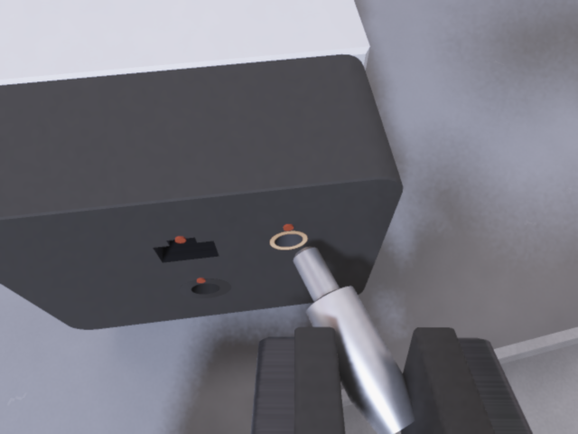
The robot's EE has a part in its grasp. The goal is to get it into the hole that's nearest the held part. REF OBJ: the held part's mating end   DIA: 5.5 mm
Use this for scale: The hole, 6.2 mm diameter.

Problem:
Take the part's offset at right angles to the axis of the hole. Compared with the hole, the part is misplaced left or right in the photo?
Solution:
Right
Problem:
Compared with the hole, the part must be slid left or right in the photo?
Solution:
Left
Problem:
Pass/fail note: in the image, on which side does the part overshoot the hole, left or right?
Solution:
Right
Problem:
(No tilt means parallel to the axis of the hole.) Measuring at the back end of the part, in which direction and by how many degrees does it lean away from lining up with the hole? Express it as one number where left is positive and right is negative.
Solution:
-18°
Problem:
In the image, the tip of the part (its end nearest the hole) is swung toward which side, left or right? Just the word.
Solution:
left
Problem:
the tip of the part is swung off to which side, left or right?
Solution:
left
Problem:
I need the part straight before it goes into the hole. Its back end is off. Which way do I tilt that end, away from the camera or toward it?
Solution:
Toward the camera.
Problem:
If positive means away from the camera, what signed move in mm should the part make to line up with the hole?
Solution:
+2 mm
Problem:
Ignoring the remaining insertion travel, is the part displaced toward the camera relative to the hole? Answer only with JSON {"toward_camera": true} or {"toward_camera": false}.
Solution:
{"toward_camera": true}
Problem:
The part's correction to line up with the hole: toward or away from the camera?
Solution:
Away
